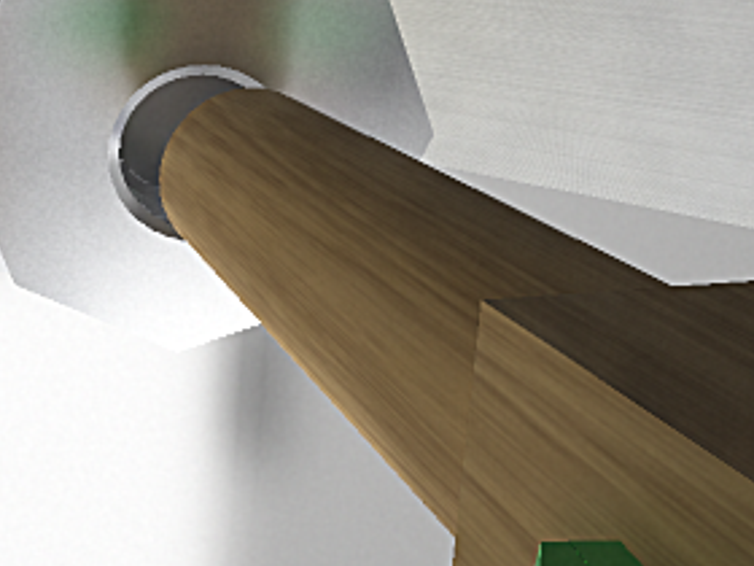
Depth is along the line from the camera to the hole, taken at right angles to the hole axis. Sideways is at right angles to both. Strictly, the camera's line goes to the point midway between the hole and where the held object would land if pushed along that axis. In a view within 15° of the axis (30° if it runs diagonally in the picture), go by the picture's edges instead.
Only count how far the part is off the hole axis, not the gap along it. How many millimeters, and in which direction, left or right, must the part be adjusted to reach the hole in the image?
5 mm, left
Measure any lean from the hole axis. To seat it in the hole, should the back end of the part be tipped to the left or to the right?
left
